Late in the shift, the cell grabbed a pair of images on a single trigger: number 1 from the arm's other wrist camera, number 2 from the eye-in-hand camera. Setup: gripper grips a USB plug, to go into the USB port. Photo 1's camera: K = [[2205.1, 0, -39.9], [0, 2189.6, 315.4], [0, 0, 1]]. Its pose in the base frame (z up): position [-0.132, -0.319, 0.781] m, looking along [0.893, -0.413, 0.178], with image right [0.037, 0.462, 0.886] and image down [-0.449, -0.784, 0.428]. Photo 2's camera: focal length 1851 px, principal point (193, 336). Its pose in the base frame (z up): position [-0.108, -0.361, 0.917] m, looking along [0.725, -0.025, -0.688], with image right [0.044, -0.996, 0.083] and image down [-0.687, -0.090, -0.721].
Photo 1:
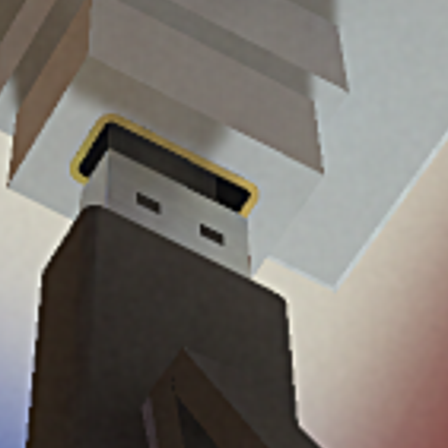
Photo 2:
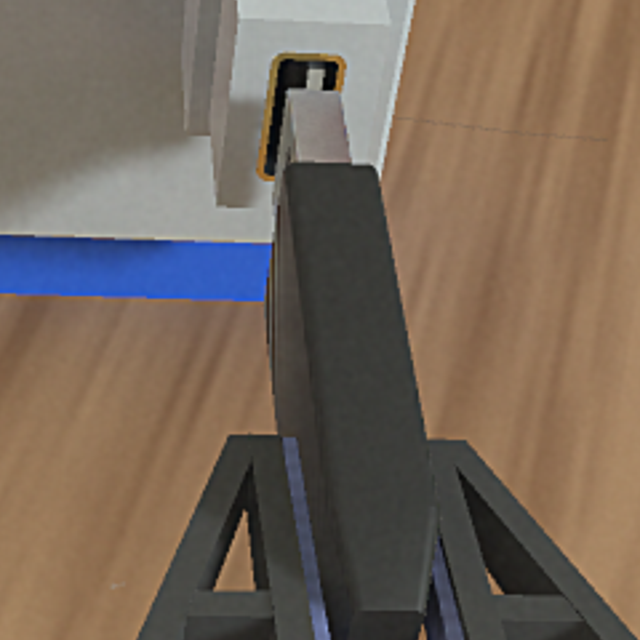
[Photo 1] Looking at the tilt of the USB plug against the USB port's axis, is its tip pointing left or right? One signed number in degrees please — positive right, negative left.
0
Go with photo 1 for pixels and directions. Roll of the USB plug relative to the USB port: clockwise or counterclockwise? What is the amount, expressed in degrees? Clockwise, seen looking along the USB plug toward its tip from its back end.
0°
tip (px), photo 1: (164, 205)
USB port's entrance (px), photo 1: (164, 181)
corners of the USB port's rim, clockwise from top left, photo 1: (107, 118), (253, 192), (218, 243), (74, 171)
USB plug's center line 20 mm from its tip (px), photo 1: (164, 346)
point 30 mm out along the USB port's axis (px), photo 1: (164, 397)
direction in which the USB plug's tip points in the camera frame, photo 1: [0.08, -0.52, 0.85]
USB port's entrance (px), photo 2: (300, 119)
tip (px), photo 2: (305, 145)
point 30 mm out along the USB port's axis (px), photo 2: (334, 362)
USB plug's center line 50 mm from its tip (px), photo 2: (371, 613)
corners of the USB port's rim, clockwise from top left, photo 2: (279, 58), (339, 60), (320, 177), (262, 175)
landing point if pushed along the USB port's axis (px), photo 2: (301, 119)
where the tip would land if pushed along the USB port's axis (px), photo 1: (164, 182)
